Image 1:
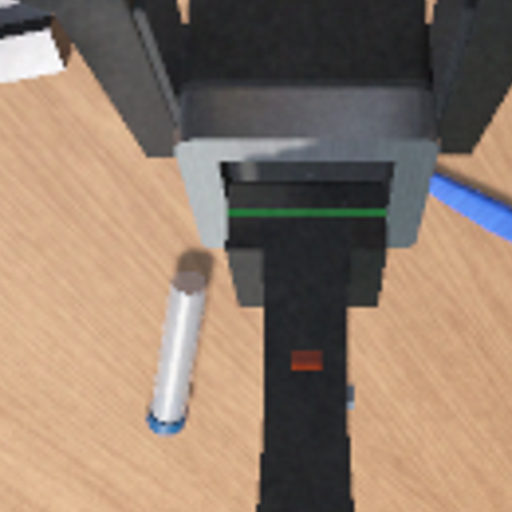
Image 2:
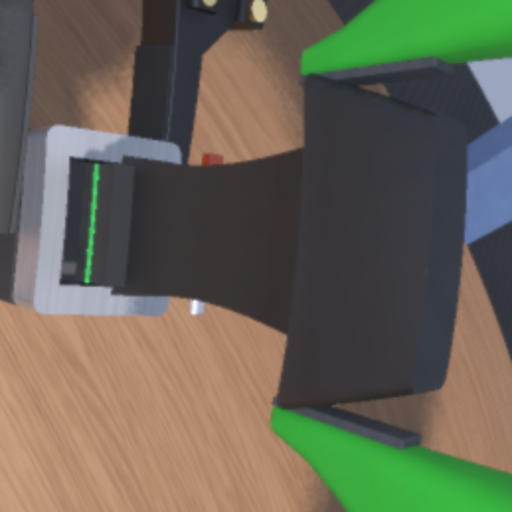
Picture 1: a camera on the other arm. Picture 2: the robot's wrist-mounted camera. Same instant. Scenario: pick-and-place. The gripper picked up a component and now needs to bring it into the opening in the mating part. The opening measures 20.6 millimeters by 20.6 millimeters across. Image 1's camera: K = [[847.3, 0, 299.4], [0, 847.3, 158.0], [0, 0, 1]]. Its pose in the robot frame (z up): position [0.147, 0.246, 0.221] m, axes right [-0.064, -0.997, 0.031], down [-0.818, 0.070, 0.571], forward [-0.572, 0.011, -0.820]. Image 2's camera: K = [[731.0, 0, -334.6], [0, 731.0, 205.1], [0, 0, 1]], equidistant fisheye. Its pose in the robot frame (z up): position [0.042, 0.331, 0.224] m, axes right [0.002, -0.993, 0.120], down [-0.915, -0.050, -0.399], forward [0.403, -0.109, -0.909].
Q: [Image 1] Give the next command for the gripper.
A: It's lined up and straight, so slide it straight in.
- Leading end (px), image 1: x=307, y=213
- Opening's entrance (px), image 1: x=307, y=201
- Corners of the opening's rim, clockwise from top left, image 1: x=217, y=161, x=395, y=160, x=384, y=235, x=233, y=235
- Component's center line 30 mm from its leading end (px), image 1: x=306, y=464
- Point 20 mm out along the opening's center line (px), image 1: x=307, y=357
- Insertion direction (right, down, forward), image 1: [0.01, -0.87, 0.49]
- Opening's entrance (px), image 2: x=114, y=225
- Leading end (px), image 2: x=120, y=225
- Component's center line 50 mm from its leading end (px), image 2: x=368, y=248
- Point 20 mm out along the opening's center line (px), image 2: x=193, y=232
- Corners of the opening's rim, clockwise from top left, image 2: x=69, y=156, x=162, y=168, x=152, y=288, x=59, y=285
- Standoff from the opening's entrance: 1.8 mm
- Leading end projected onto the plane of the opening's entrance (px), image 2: x=114, y=225
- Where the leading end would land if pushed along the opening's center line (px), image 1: x=307, y=201
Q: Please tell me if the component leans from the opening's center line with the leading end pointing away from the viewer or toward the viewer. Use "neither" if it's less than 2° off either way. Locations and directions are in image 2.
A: neither
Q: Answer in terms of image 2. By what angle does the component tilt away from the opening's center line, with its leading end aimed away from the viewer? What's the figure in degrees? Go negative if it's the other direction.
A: 0
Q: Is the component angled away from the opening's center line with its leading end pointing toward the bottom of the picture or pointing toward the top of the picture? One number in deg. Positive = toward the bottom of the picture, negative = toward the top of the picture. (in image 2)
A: 0
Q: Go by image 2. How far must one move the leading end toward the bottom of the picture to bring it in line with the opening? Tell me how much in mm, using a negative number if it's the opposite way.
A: 0.0
